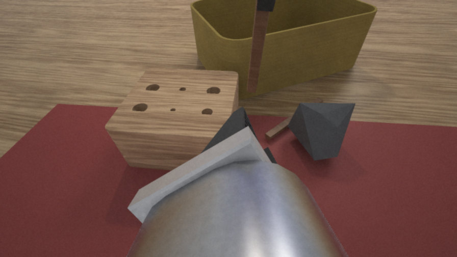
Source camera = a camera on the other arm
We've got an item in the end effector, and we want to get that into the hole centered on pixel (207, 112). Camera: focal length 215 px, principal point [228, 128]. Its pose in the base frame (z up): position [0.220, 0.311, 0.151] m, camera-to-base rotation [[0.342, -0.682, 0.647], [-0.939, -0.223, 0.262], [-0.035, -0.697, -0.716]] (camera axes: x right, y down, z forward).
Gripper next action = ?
Tilt the item's rear end 17 degrees away from the viewer, pivoting on its bottom. Move the item 34.2 mm to the left and 14.4 mm toward the viewer. Then slide it straight in.

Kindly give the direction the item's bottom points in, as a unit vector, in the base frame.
[0.27, 0.12, -0.95]

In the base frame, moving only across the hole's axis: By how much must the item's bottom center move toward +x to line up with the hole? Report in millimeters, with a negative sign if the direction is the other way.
-25.8

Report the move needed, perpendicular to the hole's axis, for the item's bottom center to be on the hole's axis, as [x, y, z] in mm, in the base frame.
[-25.8, 26.6, 0.0]

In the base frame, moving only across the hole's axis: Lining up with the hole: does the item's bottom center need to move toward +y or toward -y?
+y

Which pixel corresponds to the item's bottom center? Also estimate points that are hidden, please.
[251, 90]

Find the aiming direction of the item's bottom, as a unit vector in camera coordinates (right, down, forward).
[0.01, 0.45, 0.89]

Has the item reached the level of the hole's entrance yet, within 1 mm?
No

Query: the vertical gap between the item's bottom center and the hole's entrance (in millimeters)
7.9 mm

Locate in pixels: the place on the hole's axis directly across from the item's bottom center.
[206, 103]

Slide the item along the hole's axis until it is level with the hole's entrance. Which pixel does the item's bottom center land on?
[251, 98]
